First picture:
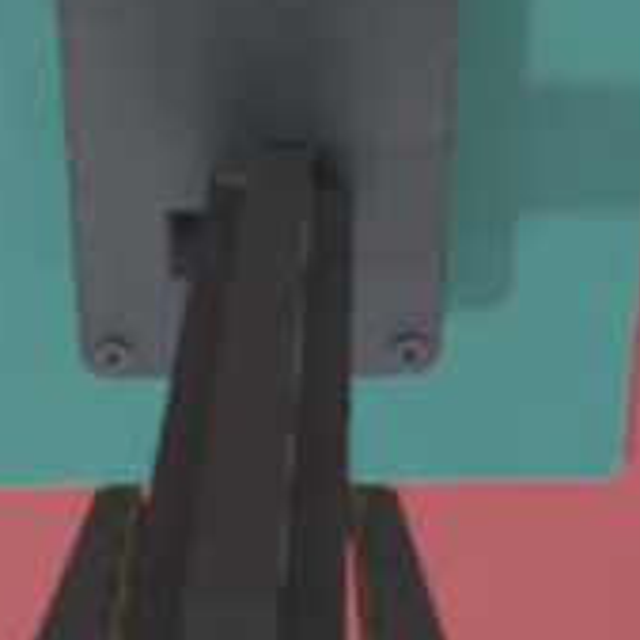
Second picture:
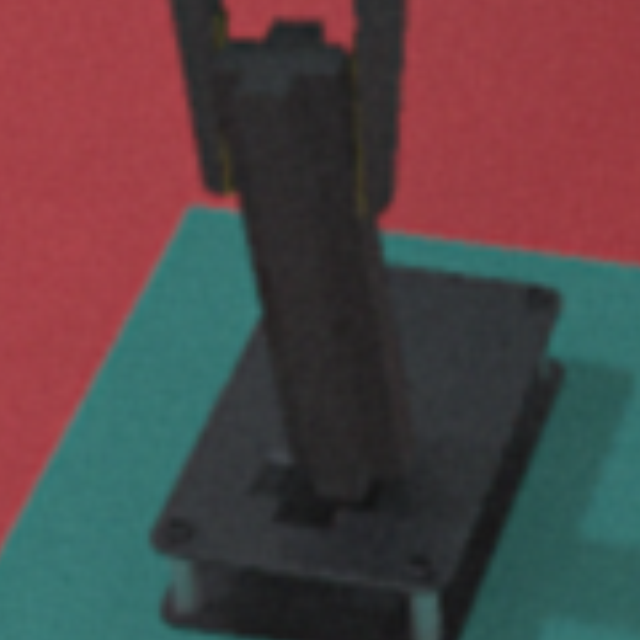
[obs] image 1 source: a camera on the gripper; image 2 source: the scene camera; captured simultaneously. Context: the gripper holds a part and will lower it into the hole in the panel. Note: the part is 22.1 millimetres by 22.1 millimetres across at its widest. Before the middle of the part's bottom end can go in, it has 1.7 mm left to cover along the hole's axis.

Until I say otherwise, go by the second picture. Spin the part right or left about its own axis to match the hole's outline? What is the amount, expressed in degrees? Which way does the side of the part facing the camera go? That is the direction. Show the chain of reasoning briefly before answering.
Across its tip, its midline runs from [299, 454] to [411, 465]
Matched to the hole, that would run from [299, 454] to [411, 465]
So it's rolled about 0°
=> 0°
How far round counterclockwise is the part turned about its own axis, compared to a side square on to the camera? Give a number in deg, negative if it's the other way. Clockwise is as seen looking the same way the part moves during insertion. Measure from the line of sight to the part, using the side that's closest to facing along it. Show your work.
Across its tip, its midline runs from [299, 454] to [411, 465]
Square to the camera, that would run from [297, 470] to [413, 449]
So it's rolled about 23° clockwise
=> -23
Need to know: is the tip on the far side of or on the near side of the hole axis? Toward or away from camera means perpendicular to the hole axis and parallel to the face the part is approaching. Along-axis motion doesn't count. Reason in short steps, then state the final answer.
The second picture: tip at [355, 460], hole at [321, 483]
The first picture: tip at [281, 212], hole at [249, 243]
Let g be the gap along the axis, d the offset away from the second picture's camera, and s the offset to the right in the second picture
s ≈ 6.7 mm
In the second picture it looks 3.9 mm out along the axis: 0.77 g + 0.64 d = 3.9
In the first picture it looks -4.6 mm out along the axis: 0.49 g - 0.82 d - 0.31 s = -4.6
Solving: g = 1.7 mm, d = 4.1 mm
=> far side
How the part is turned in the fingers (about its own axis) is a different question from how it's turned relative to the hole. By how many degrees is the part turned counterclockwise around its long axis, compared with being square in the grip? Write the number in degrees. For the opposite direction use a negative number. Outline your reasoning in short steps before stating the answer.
Across its tip, its midline runs from [299, 454] to [411, 465]
Square in the fingers, that would run from [299, 454] to [411, 465]
So it's rolled about 0°
=> 0
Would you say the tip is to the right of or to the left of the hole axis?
right
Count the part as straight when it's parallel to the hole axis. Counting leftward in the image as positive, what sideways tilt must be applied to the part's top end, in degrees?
-5°
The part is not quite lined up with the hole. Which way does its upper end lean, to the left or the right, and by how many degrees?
To the left, 5°
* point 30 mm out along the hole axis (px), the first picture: [249, 353]
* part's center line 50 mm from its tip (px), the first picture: [259, 423]
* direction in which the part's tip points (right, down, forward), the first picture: [0.05, -0.43, 0.90]
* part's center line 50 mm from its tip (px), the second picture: [315, 247]
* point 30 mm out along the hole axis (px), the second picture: [310, 356]
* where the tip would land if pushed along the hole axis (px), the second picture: [356, 466]
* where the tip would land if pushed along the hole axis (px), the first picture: [281, 207]
